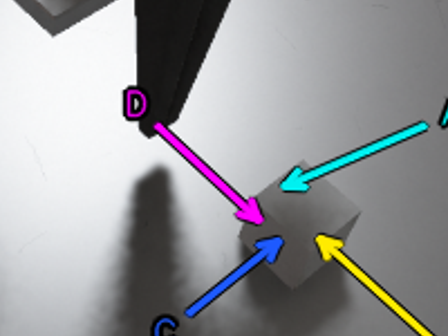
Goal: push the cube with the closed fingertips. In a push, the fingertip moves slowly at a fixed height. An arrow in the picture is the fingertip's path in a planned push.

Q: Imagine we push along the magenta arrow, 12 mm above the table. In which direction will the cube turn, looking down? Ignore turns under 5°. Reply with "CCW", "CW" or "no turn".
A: CCW
